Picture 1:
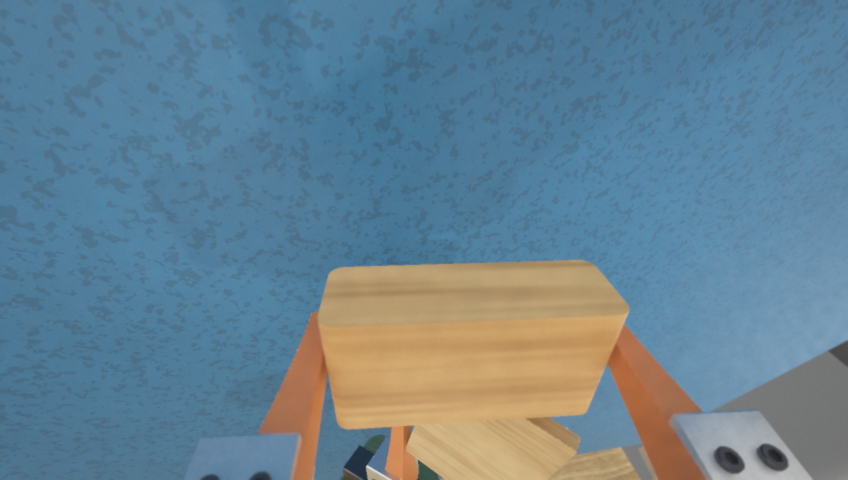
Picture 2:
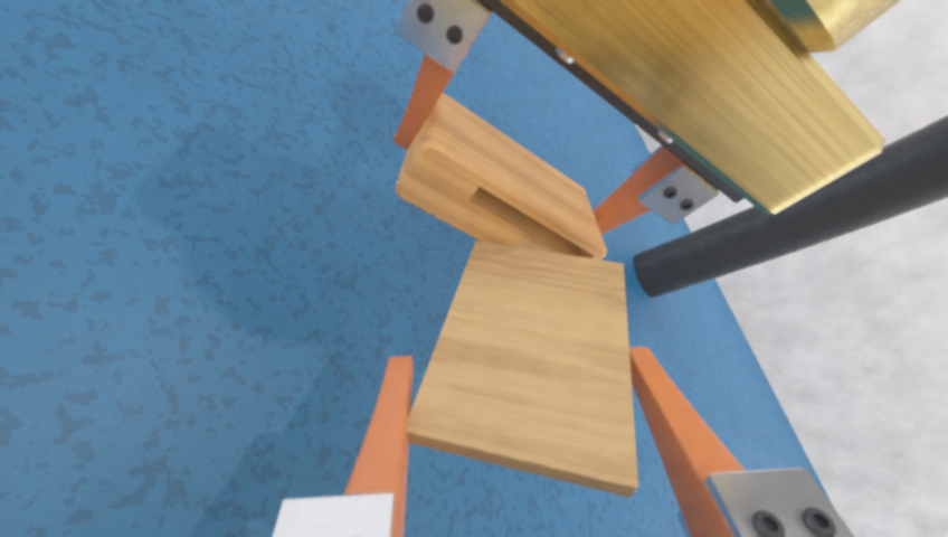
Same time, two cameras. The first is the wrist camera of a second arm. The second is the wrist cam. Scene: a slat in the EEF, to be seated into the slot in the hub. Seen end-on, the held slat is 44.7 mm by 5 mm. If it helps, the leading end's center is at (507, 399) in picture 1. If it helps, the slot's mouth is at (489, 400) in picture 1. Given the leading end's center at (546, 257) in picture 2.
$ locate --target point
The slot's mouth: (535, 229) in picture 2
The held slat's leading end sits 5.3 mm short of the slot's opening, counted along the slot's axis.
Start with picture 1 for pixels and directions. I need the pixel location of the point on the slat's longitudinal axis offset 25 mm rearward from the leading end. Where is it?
(482, 436)
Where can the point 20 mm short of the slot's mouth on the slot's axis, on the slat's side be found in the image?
(482, 439)
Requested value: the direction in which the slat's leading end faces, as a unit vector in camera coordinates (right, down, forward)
[0.20, -0.78, -0.59]
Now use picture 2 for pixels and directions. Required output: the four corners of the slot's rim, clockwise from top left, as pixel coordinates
(479, 186), (594, 255), (582, 266), (468, 200)
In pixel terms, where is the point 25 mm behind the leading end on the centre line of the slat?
(536, 317)
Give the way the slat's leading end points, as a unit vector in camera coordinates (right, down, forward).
[0.23, -0.65, 0.72]
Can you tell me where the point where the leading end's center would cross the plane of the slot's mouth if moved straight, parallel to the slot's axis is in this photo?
(544, 246)
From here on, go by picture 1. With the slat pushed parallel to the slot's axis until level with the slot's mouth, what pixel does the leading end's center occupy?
(509, 387)
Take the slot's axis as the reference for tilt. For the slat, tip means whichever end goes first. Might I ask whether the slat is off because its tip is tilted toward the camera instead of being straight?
Yes
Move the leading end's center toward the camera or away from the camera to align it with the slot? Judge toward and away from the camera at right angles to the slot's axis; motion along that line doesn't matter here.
Toward
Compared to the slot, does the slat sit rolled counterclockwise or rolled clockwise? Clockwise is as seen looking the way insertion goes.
Counterclockwise
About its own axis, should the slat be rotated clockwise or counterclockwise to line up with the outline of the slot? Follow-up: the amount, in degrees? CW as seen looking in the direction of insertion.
Clockwise, 33.3°
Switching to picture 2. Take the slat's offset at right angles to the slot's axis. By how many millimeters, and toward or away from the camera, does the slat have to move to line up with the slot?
7.5 mm toward the camera.
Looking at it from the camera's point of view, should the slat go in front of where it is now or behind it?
front
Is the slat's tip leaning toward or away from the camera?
It's leaning away from the camera.
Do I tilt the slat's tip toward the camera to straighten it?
Yes.
